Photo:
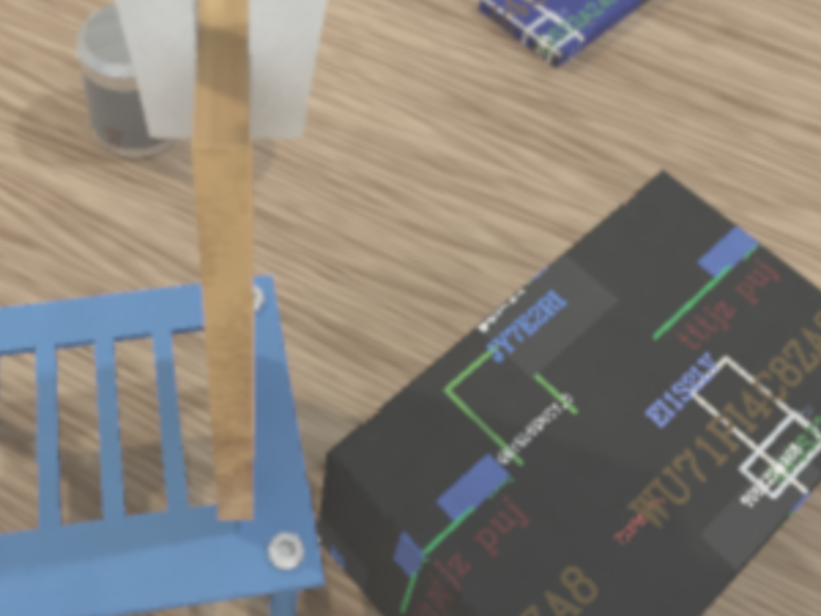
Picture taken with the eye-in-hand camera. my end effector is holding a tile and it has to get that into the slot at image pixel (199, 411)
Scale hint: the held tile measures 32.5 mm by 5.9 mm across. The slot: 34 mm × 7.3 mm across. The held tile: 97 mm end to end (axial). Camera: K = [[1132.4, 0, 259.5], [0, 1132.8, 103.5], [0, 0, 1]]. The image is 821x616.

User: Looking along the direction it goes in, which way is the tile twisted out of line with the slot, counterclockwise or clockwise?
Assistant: It's twisted 8° clockwise out of line.
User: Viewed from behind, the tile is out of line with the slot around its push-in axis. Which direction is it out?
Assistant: Clockwise
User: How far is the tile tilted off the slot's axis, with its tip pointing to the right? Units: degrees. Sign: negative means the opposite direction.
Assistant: 0
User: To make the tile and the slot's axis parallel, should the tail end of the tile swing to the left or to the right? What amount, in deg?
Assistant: 0°
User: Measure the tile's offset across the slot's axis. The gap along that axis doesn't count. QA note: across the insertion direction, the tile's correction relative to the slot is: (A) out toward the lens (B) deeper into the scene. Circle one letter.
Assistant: B
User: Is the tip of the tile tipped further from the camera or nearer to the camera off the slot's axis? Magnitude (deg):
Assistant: Nearer, 3°
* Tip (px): (237, 429)
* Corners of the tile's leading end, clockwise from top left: (222, 346), (254, 346), (253, 520), (218, 520)
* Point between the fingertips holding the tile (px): (226, 126)
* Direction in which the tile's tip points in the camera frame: [0.00, 0.67, 0.74]
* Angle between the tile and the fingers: 3°
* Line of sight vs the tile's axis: 26°
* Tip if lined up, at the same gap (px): (198, 404)
